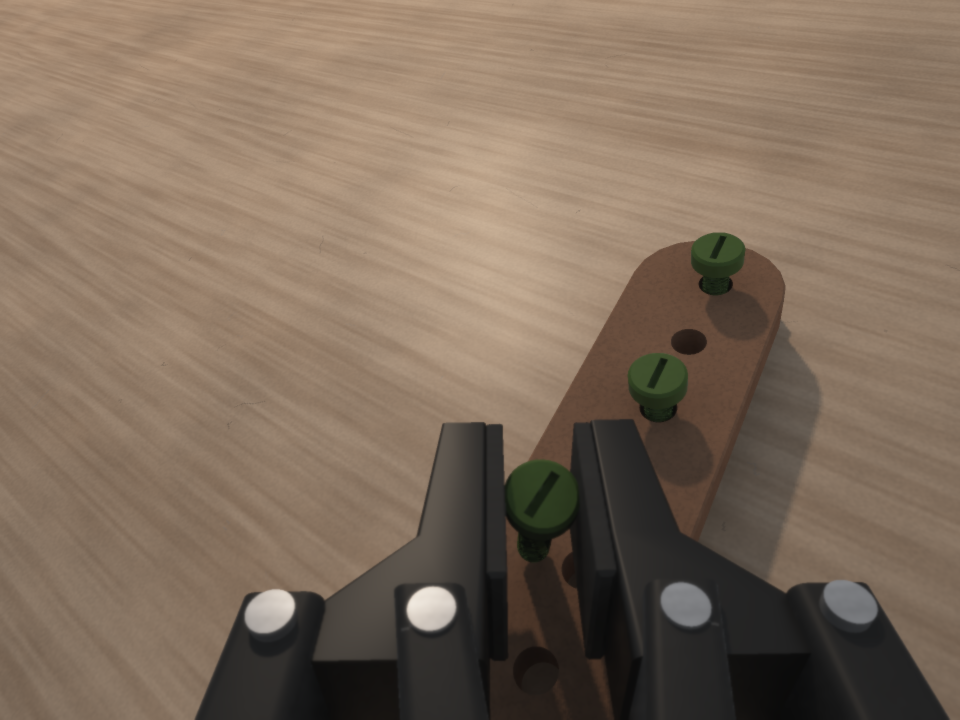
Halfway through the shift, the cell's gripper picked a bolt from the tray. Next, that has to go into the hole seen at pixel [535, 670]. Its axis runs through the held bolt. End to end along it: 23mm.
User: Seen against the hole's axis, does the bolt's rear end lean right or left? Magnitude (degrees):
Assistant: 7° right

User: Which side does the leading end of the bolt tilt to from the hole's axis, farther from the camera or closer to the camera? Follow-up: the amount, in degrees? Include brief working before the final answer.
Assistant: Leading end at (533, 546)
20 mm back along its center line: (540, 502)
If it were straight, that would be at (509, 479)
The difference has a component of 30.8 px closer to the camera
At about 6.86 px/mm, that's 30.8 / 6.86 = 4.5 mm
Its rear end leans asin(4.5 / 20) = 13° that way, so its leading end points farther from the camera
So: 13° farther

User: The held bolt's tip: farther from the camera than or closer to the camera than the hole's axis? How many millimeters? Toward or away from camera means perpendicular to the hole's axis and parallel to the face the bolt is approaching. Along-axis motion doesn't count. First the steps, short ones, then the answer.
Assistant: Leading end at (533, 546), hole at (535, 670)
Gap along the axis ≈ 1.9 mm
Pushed straight in, it lands at (535, 552)
Its miss has a component of 108.3 px farther from the camera
Scale that way ≈ 6.78 px/mm
Offset = 108.3 / 6.78 = 16.0 mm
So: 16.0 mm farther
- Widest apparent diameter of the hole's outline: 49 px
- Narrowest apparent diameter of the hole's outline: 46 px
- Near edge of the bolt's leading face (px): (539, 562)
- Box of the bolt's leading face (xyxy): [517, 531, 549, 562]
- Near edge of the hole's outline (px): (544, 693)
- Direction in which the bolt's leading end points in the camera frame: [0.01, 0.51, 0.86]
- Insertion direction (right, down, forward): [0.20, 0.64, 0.74]
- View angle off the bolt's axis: 16°
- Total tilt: 15°
